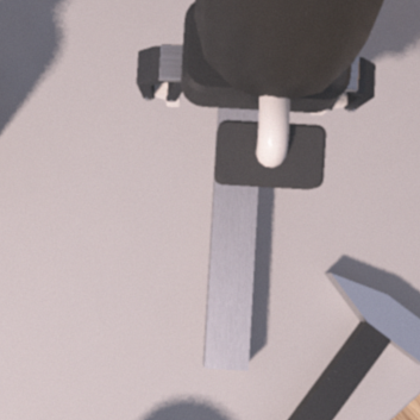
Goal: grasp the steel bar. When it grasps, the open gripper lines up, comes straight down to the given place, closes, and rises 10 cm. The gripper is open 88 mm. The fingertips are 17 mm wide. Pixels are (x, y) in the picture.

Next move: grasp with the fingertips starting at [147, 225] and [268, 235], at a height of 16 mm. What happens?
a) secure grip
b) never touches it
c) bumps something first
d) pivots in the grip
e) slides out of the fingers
a
